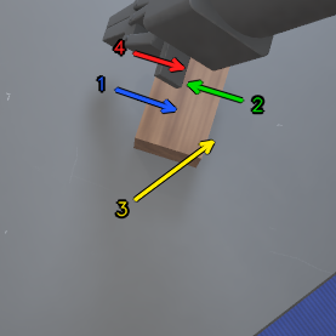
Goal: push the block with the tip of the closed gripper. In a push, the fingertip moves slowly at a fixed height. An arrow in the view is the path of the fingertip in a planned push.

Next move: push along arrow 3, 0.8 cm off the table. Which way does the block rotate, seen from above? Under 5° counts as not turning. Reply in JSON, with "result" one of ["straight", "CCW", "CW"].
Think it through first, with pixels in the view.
The push goes from (135, 199) to (211, 142).
In the view, it goes mostly right.
The center of mass is at (181, 106).
The push's line passes below the center of mass.
Pushing right, below the center of mass, turns it counterclockwise.
Answer: {"result": "CCW"}
